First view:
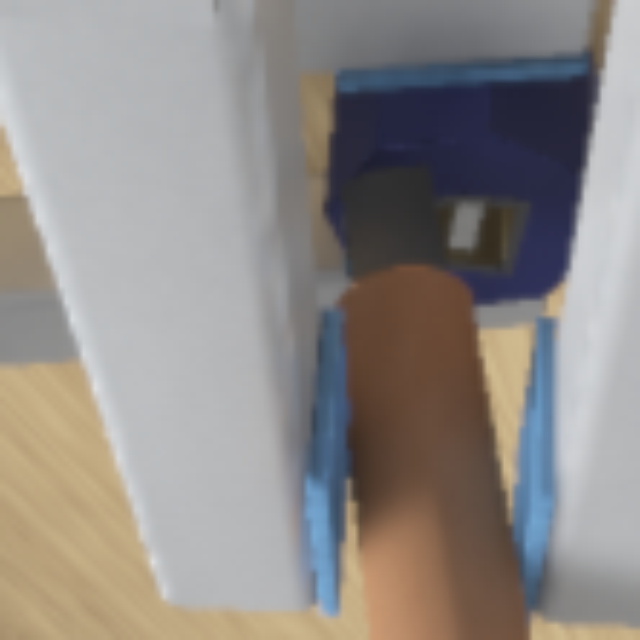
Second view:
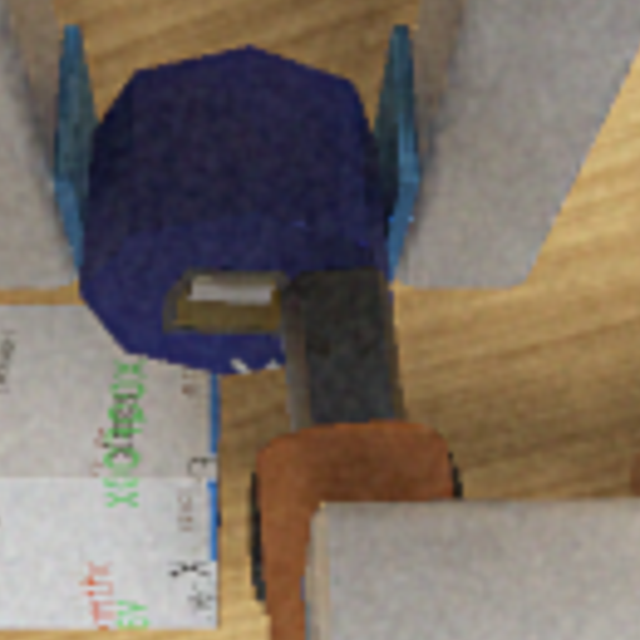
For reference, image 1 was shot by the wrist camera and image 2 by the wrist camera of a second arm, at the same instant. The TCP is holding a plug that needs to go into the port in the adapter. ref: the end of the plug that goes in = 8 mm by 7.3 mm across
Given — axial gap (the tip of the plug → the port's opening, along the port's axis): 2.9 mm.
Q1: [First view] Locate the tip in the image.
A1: [385, 200]
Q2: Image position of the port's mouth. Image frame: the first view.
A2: [465, 233]
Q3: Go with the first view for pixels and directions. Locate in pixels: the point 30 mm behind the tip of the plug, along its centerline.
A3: [430, 510]
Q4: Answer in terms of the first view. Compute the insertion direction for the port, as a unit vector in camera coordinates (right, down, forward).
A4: [0.04, -0.91, 0.41]
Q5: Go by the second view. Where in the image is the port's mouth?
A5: [231, 303]
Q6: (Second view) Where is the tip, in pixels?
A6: [335, 286]
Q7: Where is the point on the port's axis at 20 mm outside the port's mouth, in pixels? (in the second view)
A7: [234, 543]
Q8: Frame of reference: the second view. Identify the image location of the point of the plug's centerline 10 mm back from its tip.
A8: [347, 416]
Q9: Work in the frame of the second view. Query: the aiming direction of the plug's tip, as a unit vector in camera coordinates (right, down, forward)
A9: [-0.06, -0.91, 0.40]
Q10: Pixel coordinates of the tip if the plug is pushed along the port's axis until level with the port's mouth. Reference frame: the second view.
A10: [333, 254]
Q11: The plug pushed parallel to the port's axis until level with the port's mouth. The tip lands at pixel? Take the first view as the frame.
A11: [387, 172]
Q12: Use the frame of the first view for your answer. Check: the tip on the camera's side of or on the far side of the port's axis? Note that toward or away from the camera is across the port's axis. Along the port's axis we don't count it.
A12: Camera's side
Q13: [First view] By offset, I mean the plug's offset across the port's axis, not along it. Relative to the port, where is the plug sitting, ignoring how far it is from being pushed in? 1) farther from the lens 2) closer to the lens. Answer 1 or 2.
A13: 2
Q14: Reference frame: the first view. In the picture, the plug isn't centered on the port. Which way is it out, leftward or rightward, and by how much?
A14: Leftward, 7 mm
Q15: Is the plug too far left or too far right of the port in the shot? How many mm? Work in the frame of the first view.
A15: Left, 7 mm
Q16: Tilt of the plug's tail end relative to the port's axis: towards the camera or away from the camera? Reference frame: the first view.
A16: Towards
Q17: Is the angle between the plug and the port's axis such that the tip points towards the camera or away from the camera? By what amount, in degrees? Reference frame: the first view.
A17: Away, 3°
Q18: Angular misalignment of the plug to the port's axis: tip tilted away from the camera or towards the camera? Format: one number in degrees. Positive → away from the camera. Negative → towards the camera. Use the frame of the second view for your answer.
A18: -10
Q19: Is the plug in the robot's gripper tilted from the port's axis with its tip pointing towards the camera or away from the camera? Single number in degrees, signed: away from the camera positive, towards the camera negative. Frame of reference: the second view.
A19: -10
